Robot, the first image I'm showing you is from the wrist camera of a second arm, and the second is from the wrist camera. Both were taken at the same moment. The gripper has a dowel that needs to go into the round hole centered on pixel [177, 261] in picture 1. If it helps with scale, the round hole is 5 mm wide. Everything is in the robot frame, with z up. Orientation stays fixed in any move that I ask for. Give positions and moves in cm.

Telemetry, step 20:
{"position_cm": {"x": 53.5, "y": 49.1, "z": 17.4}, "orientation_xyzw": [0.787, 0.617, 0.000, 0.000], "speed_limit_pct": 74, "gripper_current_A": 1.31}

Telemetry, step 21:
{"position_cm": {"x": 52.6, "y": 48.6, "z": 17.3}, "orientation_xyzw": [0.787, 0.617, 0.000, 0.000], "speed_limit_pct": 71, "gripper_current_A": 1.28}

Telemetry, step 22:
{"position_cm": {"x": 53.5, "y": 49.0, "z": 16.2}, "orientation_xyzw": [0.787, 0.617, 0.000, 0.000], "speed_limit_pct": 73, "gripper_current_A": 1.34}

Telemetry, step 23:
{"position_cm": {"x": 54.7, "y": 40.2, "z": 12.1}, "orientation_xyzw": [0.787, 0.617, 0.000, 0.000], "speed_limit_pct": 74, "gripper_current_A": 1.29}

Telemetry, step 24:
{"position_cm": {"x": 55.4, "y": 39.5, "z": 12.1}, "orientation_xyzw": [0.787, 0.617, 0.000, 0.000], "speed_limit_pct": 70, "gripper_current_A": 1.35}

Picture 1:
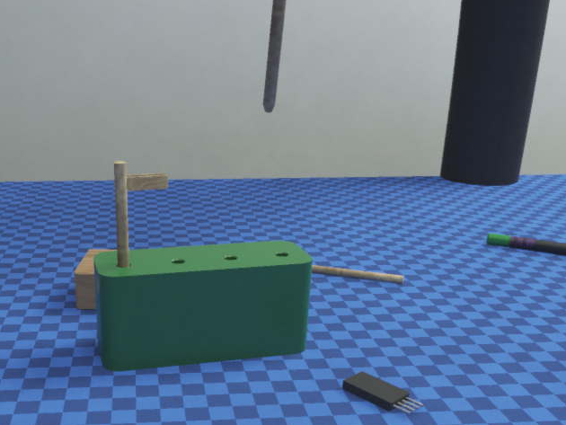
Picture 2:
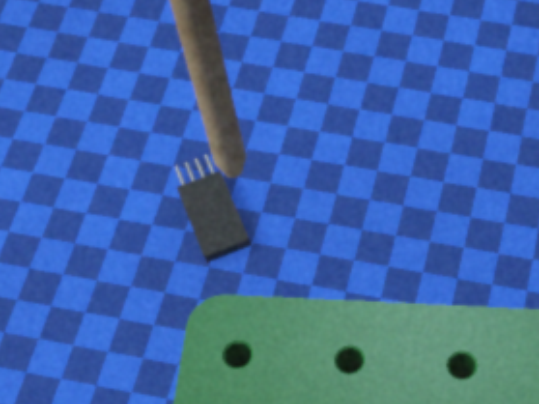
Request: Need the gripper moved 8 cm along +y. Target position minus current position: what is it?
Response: {"x": 0.0, "y": 8.0, "z": 0.0}
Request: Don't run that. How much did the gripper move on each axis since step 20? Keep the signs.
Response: {"x": 1.9, "y": -9.6, "z": -5.3}
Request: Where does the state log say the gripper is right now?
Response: {"x": 55.4, "y": 39.5, "z": 12.1}
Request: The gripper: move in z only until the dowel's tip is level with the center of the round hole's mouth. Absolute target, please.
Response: {"x": 55.4, "y": 39.5, "z": 6.5}
